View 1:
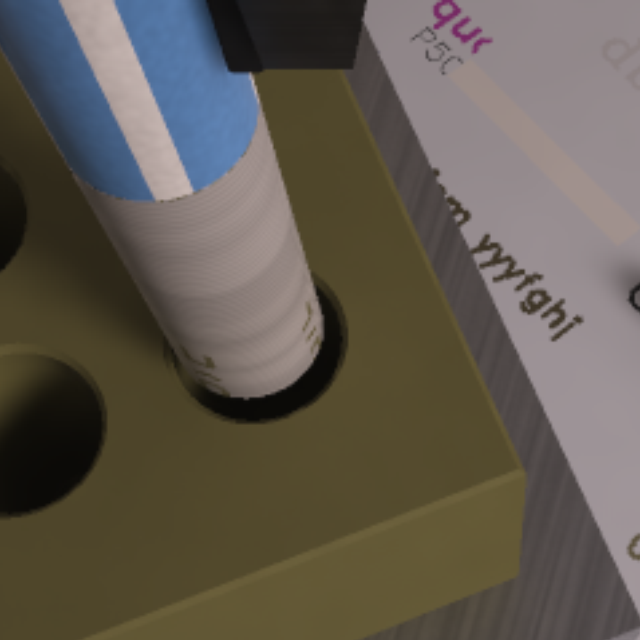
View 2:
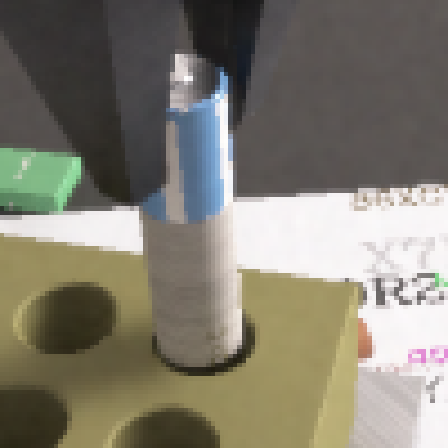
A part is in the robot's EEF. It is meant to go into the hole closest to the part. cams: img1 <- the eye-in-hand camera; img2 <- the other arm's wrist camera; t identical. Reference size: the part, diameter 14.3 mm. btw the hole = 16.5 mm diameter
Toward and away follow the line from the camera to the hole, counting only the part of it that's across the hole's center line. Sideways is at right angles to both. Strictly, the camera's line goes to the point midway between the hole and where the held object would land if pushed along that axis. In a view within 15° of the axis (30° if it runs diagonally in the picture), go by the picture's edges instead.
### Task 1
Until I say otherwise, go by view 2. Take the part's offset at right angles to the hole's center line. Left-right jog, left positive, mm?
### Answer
-0.9 mm
